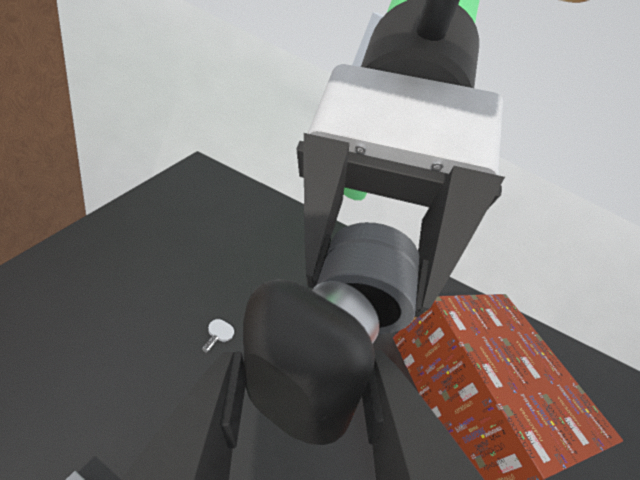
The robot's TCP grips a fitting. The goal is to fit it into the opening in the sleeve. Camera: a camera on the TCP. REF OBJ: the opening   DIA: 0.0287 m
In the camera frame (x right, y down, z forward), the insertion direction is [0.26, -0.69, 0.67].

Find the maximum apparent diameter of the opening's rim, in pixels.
77 px
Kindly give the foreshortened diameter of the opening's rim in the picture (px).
42 px
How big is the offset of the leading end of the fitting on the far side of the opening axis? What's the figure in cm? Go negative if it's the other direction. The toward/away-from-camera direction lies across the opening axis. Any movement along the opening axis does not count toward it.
-0.2
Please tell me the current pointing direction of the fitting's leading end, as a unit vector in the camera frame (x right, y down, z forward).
[0.55, -0.46, 0.70]
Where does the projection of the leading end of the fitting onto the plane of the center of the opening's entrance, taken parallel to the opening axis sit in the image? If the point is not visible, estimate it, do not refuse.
(347, 300)
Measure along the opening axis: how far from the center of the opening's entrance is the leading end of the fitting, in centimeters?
0.5 cm
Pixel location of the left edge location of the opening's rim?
(325, 297)
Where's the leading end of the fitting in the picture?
(344, 312)
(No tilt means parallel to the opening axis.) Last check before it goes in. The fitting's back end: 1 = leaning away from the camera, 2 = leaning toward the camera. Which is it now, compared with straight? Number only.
2
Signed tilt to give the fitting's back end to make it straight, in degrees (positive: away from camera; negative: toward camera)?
+9.8°
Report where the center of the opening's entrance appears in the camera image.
(362, 307)
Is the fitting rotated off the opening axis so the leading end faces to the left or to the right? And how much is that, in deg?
right, 18.7°
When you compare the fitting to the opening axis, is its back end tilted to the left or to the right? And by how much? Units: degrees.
left, 18.7°
